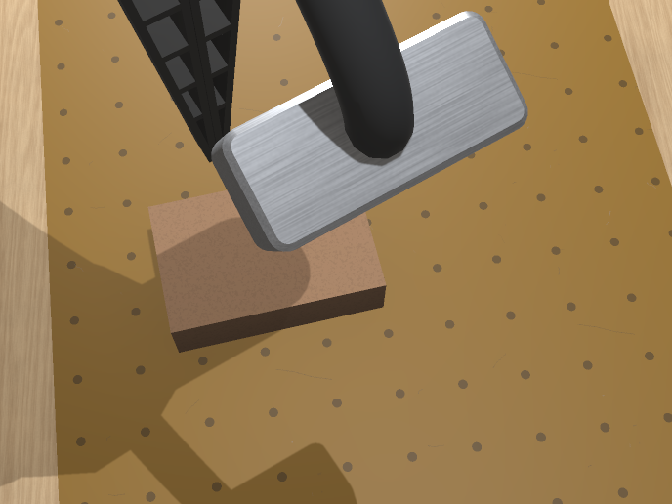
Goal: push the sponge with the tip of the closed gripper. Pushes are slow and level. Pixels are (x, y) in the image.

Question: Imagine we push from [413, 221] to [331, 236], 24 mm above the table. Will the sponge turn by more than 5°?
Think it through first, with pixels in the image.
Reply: In the image, it goes mostly left.
The center of mass is at [266, 257]. Projected to the push's height, it's at [265, 250].
The push's line passes through the center of mass.
Pushing left, through the center of mass, slides it with almost no turn.
Answer: No
